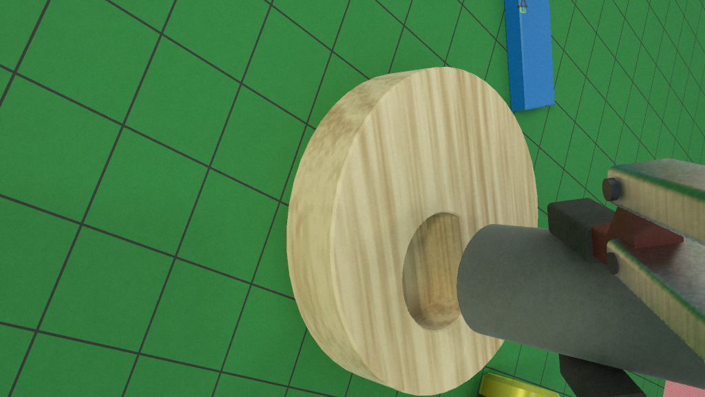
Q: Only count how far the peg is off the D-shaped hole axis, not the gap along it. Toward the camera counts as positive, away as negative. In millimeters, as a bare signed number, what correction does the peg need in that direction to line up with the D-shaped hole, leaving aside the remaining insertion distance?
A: 1.4

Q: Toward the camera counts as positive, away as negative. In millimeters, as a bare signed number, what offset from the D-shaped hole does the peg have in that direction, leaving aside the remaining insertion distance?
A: -1.4
